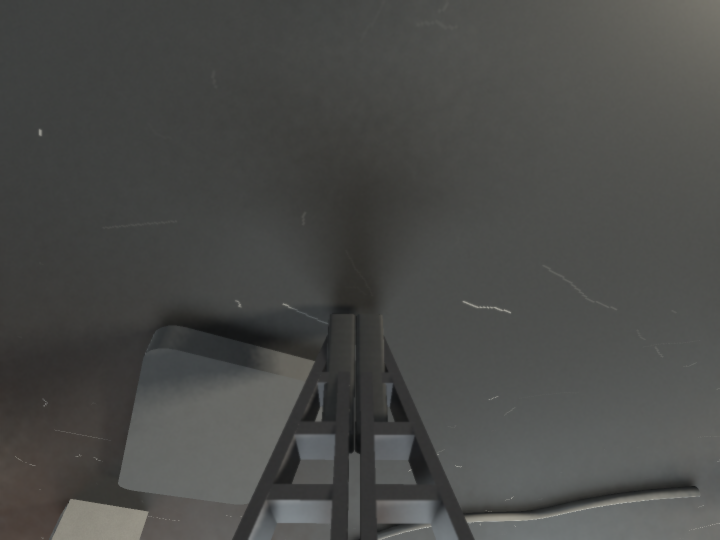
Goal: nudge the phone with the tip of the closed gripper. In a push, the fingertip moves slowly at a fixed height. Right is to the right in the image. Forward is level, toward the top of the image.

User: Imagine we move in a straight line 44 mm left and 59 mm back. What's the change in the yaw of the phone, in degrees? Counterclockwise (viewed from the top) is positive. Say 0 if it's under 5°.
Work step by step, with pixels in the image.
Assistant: The push goes from [355, 326] to [251, 412].
In the image, it goes mostly left.
The center of mass is at [215, 440].
The push's line passes through the center of mass.
Pushing left, through the center of mass, slides it with almost no turn.
Answer: 0

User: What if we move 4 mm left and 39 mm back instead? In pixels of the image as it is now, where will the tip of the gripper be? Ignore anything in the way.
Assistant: [346, 388]

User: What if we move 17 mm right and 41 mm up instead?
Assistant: [425, 461]

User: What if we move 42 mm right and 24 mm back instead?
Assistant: [471, 367]
